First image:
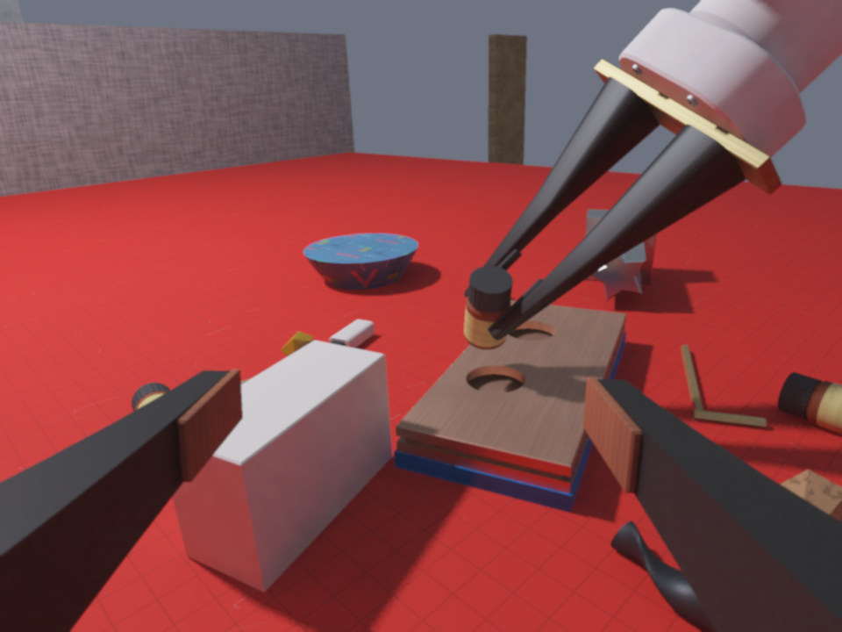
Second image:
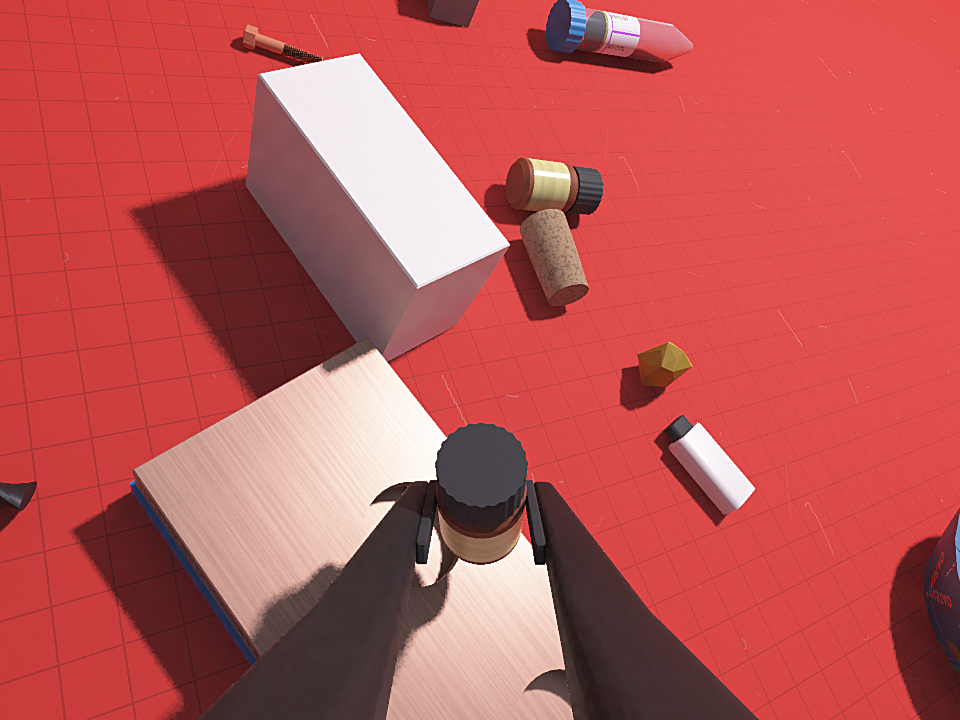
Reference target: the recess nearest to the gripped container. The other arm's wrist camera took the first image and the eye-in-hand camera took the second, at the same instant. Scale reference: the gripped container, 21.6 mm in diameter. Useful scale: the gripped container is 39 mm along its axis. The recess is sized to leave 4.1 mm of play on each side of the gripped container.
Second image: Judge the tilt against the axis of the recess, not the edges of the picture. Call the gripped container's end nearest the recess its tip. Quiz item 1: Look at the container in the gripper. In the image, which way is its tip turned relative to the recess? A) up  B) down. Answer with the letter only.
B
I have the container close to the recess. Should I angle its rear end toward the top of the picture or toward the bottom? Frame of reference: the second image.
Bottom
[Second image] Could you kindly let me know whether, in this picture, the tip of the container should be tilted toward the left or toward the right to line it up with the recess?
The tip should be tilted toward the left.
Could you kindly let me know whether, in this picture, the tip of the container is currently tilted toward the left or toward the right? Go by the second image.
The tip is tilted toward the right.
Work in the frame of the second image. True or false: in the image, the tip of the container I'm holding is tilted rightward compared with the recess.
True
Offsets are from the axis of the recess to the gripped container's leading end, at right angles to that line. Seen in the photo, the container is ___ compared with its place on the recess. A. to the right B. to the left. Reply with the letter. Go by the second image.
A
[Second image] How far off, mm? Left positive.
-14 mm
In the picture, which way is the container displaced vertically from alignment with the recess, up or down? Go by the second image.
Down
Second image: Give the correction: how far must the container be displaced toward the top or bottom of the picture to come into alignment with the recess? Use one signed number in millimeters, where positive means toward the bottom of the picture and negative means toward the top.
-1 mm
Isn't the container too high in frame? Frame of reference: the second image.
No
